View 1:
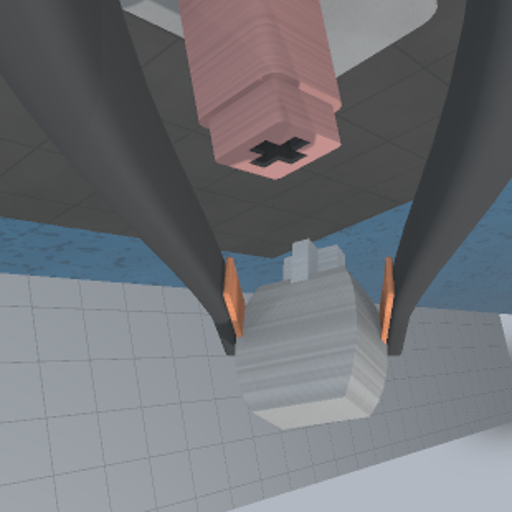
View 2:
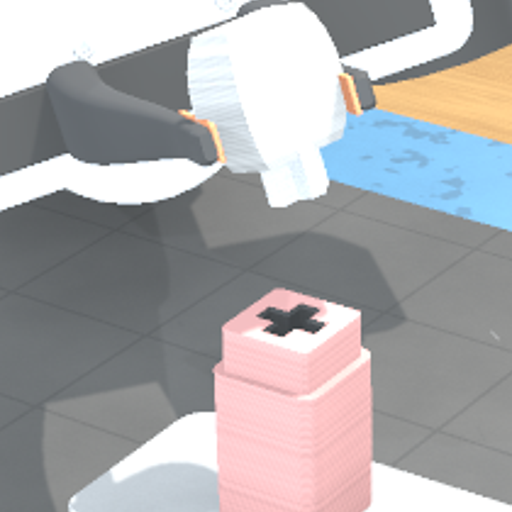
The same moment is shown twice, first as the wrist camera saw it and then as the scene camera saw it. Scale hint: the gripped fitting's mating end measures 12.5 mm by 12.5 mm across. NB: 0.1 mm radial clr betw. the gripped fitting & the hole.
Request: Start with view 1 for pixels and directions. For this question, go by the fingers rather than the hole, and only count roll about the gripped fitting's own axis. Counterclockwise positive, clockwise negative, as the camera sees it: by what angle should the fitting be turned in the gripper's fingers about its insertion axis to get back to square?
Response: -25°
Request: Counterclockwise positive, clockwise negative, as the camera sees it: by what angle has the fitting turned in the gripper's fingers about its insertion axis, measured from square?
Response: 25°
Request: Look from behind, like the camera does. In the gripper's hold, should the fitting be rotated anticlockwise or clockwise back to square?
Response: It should be rotated clockwise by 25 degrees.
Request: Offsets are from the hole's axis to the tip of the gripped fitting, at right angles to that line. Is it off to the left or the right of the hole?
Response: right
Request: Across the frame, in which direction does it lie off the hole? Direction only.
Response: right
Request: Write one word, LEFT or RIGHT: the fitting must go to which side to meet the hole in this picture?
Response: LEFT
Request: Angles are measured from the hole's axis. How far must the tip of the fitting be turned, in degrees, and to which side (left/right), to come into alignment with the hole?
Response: 11 degrees, left
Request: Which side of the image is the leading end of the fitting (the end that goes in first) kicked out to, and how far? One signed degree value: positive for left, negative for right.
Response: -11°
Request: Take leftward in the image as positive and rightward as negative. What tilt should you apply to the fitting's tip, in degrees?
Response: 11°
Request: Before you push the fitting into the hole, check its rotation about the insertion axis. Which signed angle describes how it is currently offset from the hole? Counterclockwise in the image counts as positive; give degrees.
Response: -15°
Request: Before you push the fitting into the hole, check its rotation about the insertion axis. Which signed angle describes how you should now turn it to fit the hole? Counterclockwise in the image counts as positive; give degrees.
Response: +15°
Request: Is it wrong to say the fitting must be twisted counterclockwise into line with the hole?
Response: No
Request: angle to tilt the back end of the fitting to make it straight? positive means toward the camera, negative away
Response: -18°
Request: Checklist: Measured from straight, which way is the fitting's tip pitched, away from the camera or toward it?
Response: The tip is pitched 18° away from the camera.
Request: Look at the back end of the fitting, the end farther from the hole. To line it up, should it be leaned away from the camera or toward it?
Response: Away
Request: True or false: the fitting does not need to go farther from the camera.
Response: False
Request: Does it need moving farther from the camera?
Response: Yes.
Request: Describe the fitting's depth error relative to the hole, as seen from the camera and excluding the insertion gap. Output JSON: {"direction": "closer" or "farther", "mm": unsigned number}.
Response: {"direction": "closer", "mm": 2.5}
